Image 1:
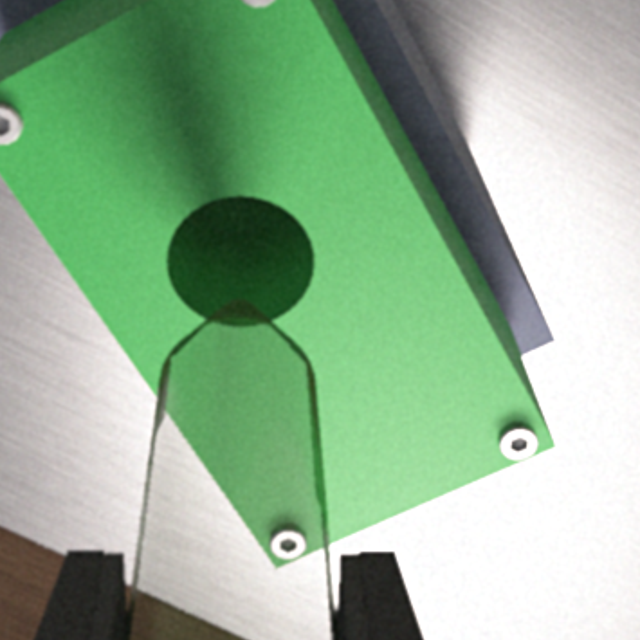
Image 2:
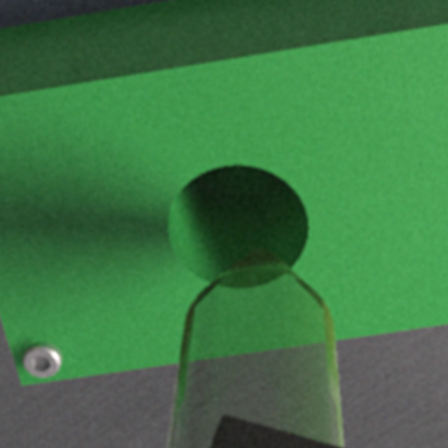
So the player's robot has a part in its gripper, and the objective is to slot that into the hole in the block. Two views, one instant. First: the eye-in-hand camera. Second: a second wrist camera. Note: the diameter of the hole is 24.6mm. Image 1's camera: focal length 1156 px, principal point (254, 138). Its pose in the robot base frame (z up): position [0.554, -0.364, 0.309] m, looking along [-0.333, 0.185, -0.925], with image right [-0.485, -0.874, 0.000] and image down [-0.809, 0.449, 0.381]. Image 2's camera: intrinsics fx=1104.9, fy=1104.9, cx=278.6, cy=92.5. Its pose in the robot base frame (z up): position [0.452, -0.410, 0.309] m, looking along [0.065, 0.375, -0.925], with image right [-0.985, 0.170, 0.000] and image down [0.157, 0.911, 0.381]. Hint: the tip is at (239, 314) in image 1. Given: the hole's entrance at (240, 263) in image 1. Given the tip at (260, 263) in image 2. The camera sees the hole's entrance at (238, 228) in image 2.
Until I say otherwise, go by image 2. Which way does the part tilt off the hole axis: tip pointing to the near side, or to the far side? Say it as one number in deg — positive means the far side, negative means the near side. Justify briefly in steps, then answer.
Tip at (260, 263)
30 mm back along its center line: (257, 373)
If it were straight, that would be at (257, 373)
The difference has a component of 0.0 px to the near side
At about 5.82 px/mm, that's 0.0 / 5.82 = 0.0 mm
Its rear end leans asin(0.0 / 30) = 0° that way
So: 0
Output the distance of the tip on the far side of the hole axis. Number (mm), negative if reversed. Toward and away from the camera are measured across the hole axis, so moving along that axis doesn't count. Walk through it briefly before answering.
Image 2: tip at (260, 263), hole at (238, 228)
Image 1: tip at (239, 314), hole at (240, 263)
Let g be the gap along the axis, d the offset away from image 2's camera, and s the offset to the right in image 2
s ≈ 4.1 mm
In image 2 it looks 5.5 mm out along the axis: 0.49 g + 0.87 d - 0.02 s = 5.5
In image 1 it looks 0.0 mm across the axis (right is positive): -0.95 d + 0.3 s = 0.0
Solving: g = 9.1 mm, d = 1.3 mm
So: 1.3
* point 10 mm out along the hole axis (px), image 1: (239, 293)
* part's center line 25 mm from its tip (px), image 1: (236, 407)
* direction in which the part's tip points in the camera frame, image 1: [0.00, -0.38, 0.92]
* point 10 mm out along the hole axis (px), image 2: (236, 257)
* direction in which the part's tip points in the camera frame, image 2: [0.00, -0.38, 0.92]
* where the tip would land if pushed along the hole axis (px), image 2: (261, 236)
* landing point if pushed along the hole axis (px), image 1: (239, 286)
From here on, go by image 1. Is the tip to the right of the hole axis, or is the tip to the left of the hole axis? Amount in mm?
0.0 mm
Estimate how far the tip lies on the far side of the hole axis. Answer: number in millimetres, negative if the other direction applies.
4.3
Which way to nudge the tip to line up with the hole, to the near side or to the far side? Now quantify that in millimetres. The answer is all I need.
4.3 mm to the near side
